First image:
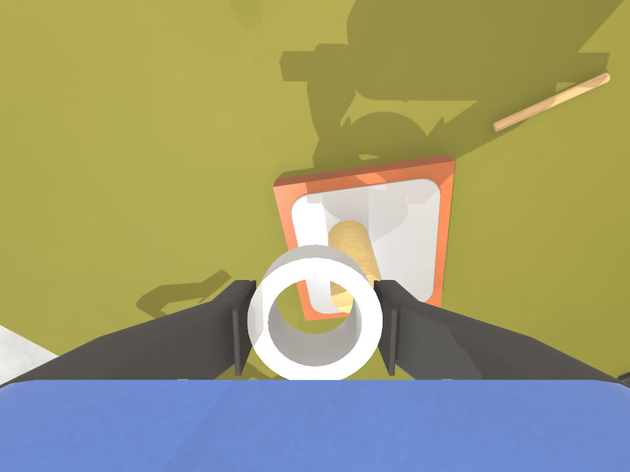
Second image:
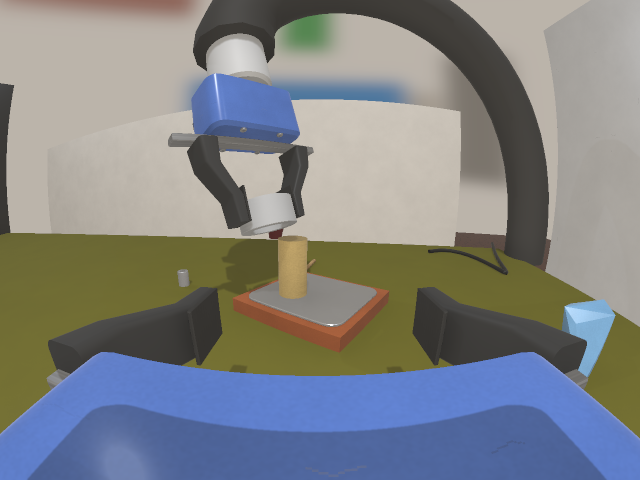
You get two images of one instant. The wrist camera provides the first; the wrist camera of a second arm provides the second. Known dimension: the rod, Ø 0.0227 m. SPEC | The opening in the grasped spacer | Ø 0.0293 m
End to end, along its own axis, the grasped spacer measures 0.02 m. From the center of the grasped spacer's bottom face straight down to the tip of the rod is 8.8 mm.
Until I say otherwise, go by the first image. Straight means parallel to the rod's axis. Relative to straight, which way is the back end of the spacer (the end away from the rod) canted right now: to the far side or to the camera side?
Camera side
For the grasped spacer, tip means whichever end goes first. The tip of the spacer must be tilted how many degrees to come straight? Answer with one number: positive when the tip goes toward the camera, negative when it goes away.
+21.1°
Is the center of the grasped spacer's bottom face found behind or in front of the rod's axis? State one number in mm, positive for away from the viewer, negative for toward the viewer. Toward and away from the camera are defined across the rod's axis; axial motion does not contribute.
-8
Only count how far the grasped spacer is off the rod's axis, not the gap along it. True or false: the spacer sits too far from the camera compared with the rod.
False
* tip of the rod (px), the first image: (357, 294)
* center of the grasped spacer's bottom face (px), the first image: (314, 298)
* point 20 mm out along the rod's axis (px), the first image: (364, 333)
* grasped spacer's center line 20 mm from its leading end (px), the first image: (314, 323)
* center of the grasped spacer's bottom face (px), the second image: (269, 228)
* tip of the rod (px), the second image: (292, 238)
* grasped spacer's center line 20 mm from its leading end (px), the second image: (263, 202)
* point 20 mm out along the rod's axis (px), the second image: (292, 212)
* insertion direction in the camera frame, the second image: [-0.02, 0.97, 0.23]
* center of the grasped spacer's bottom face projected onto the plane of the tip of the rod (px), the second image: (269, 240)
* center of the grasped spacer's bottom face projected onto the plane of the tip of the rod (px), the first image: (315, 283)
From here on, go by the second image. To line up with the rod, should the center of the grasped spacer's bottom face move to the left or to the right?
right
